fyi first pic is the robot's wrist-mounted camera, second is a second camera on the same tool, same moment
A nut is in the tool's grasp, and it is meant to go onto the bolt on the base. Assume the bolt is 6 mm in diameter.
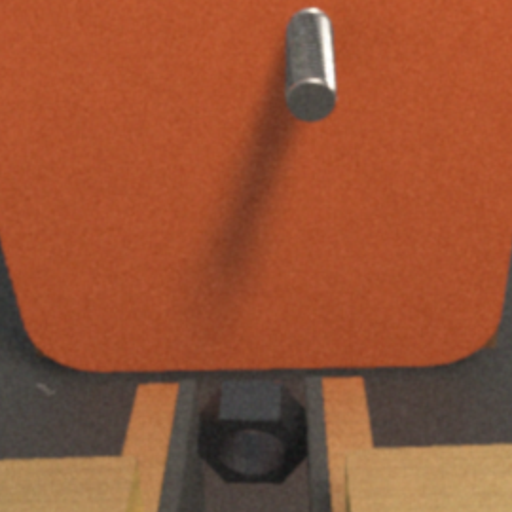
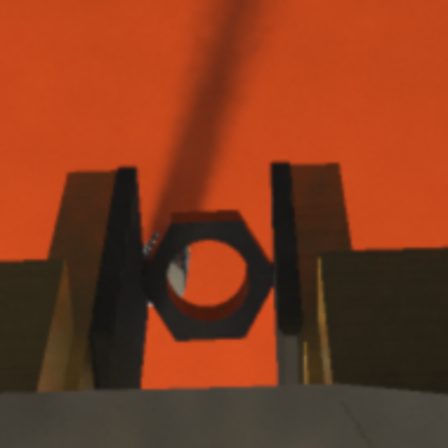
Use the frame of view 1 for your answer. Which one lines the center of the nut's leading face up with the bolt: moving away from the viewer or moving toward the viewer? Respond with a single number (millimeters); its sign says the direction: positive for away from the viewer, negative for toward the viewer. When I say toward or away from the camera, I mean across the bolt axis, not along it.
-10.4

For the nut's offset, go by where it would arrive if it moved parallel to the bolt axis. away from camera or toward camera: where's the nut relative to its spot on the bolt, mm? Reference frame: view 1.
away from camera, 10.4 mm

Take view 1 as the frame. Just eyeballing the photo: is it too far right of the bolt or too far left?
It's too far left.

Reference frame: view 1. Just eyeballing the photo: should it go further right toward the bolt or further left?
It should go further right.

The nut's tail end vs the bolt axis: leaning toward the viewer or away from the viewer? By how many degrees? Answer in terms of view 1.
away, 0.4°
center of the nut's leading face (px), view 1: (254, 412)
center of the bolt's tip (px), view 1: (311, 101)
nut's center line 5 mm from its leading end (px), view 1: (251, 451)
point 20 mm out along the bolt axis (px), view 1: (313, 210)
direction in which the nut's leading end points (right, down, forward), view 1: [0.05, -0.73, 0.68]
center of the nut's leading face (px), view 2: (206, 267)
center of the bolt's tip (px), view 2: (159, 283)
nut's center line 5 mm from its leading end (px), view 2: (208, 280)
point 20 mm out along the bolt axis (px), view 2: (150, 330)
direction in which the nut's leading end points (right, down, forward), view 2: [-0.04, -0.14, 0.99]
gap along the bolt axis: 38.6 mm
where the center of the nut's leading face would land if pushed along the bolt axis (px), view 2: (211, 191)
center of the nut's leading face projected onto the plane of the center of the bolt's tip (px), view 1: (262, 175)
